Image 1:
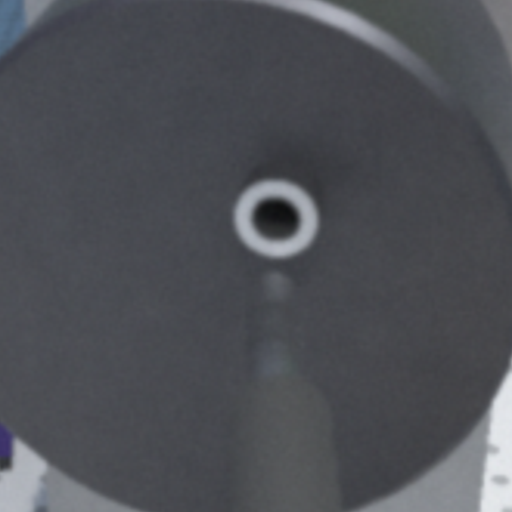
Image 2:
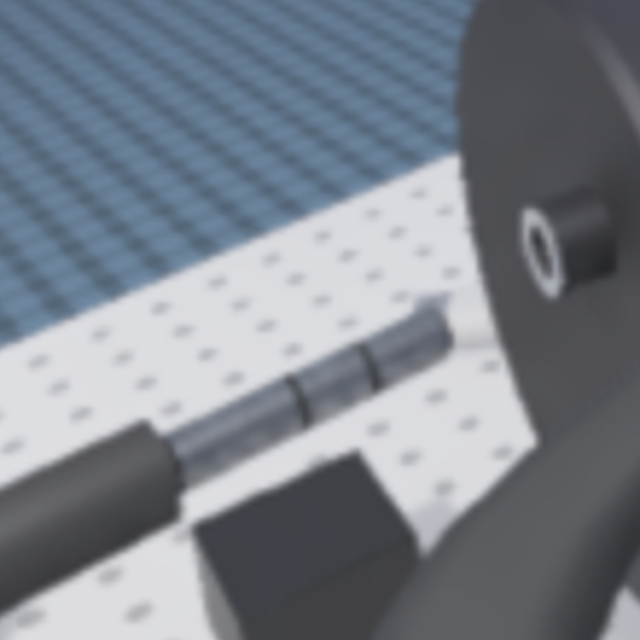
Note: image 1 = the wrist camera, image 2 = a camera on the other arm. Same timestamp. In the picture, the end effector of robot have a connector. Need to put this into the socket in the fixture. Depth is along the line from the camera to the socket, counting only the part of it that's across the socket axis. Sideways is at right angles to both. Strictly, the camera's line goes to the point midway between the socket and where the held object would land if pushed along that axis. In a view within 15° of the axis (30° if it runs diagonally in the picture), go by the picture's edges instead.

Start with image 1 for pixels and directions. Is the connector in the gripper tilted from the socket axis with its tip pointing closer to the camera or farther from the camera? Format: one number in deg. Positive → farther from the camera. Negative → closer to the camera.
3
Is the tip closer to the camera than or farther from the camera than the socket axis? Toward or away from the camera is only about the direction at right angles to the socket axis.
farther
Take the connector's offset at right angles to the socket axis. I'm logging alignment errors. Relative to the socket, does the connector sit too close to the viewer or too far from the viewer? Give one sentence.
It sits too far from the viewer.
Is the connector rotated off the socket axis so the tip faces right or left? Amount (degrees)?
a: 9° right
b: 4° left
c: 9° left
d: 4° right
c
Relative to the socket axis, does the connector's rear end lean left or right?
right
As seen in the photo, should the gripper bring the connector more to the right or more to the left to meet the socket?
It should bring it more to the left.
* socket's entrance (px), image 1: [276, 219]
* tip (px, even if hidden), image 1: [270, 292]
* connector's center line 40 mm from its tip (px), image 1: [282, 473]
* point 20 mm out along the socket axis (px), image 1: [254, 288]
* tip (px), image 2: [443, 330]
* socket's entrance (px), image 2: [541, 251]
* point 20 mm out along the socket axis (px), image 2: [365, 319]
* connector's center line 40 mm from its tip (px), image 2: [48, 526]
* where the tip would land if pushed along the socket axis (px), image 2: [548, 288]
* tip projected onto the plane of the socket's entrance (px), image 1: [283, 250]
